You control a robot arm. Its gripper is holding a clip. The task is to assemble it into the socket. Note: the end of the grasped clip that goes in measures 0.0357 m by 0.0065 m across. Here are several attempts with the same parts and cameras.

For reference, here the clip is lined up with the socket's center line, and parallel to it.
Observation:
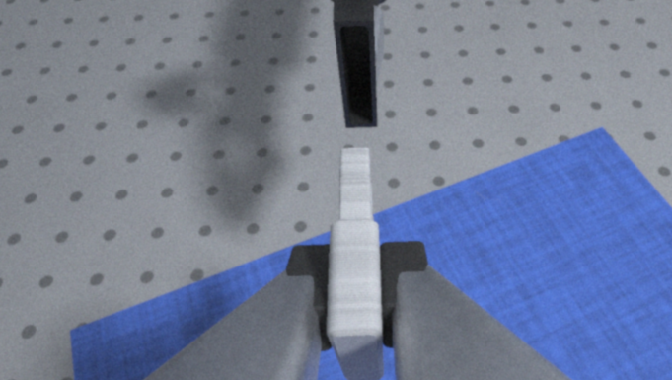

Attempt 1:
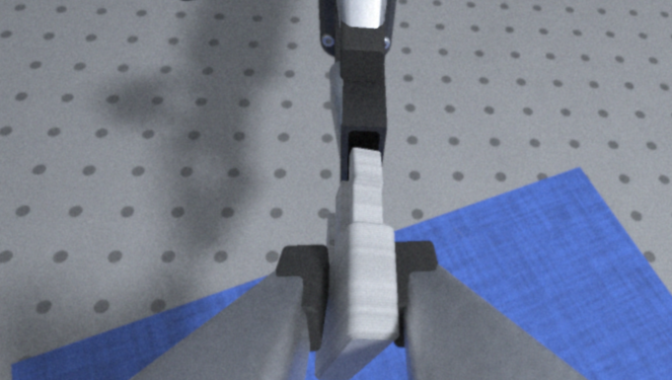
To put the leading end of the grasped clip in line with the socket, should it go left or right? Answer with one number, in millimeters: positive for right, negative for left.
2.7

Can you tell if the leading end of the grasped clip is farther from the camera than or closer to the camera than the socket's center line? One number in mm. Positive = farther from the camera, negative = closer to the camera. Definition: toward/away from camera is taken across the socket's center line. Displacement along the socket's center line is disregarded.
-6.4

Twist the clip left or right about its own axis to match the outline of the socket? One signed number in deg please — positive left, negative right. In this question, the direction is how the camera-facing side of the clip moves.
11.5

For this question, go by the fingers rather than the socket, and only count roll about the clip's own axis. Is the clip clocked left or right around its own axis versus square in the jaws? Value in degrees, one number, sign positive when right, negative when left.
17.0

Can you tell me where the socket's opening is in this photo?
(361, 176)

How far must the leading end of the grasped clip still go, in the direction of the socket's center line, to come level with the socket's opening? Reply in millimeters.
8.6 mm

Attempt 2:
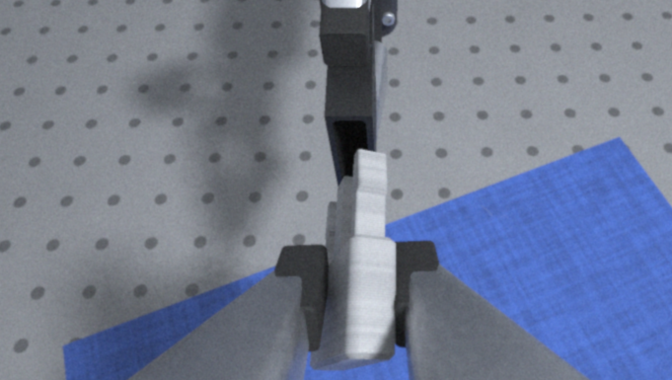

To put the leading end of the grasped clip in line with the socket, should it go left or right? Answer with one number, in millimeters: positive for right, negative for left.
0.1

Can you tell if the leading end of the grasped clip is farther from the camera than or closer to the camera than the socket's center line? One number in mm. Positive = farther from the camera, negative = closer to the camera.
-3.8

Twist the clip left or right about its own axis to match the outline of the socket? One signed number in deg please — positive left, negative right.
18.9

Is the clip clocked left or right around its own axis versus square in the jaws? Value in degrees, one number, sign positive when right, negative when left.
18.7

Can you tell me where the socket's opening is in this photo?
(354, 166)

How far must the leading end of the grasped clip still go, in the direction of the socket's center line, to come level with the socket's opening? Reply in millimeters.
7.5 mm

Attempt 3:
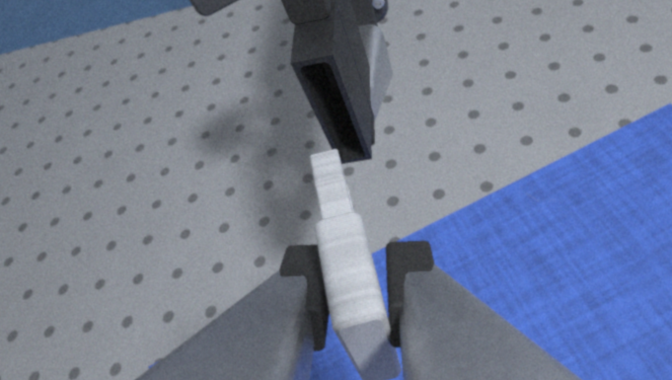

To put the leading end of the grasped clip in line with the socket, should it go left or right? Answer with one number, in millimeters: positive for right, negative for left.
-0.8

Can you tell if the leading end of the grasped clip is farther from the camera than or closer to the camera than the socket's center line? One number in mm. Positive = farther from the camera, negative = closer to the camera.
2.6

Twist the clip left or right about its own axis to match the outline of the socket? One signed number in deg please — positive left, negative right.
6.3

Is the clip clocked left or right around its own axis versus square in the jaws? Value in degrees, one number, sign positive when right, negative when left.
-5.6

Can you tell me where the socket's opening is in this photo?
(336, 117)

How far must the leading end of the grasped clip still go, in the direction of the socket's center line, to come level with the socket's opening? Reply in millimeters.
24.5 mm

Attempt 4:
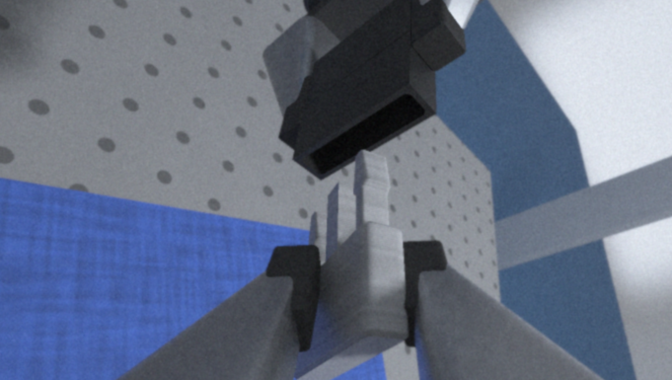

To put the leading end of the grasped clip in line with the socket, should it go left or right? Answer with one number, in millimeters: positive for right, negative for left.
2.1

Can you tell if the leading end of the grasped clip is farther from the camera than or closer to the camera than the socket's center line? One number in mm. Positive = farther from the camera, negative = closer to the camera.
7.9

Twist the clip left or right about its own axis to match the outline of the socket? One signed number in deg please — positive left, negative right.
-21.4

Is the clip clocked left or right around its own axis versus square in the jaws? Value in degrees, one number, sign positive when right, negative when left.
29.2

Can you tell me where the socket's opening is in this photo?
(359, 138)

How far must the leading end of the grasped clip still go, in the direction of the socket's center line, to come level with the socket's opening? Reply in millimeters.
11.1 mm

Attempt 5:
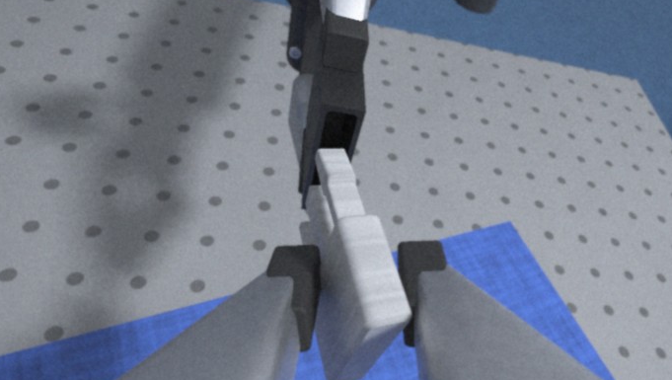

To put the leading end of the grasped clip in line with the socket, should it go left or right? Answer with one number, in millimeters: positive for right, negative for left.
2.5

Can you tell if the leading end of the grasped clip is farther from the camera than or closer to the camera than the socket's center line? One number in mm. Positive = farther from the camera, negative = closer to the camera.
-1.8

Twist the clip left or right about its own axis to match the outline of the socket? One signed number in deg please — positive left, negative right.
0.5

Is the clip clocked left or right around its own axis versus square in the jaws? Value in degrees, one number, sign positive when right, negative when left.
17.4

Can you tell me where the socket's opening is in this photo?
(329, 165)

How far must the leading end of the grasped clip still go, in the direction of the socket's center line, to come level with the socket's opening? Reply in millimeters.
11.3 mm

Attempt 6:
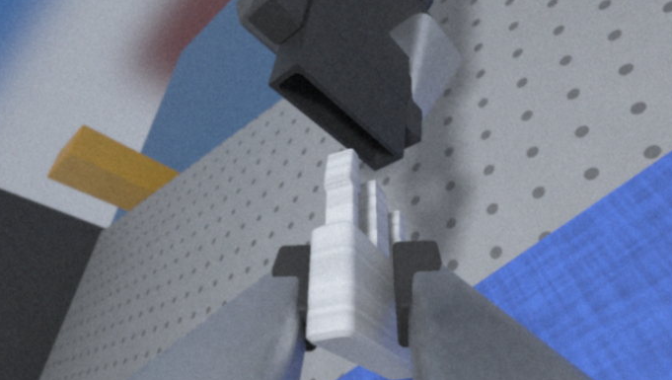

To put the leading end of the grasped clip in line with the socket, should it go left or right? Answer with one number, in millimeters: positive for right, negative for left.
-9.2

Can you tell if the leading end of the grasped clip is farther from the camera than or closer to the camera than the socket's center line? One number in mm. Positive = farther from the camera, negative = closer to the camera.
4.3

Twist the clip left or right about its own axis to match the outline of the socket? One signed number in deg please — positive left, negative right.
16.3

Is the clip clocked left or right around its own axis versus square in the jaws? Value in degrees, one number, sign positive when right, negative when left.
-22.5

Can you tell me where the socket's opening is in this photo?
(341, 124)

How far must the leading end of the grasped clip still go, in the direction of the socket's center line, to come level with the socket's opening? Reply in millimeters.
16.4 mm

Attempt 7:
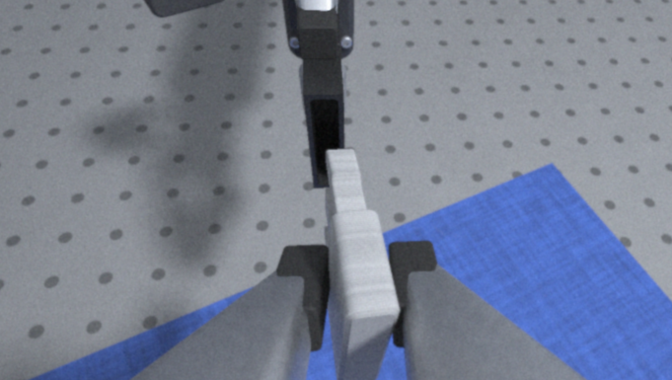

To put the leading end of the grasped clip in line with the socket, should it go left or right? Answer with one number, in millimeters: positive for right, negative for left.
-2.2

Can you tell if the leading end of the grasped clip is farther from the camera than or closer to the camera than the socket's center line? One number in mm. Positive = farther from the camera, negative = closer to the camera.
-8.6

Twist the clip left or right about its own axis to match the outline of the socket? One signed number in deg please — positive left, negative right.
4.0

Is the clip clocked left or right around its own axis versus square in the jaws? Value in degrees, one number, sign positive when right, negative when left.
7.9

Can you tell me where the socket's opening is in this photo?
(326, 147)

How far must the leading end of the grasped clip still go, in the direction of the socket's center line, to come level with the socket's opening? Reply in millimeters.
25.1 mm
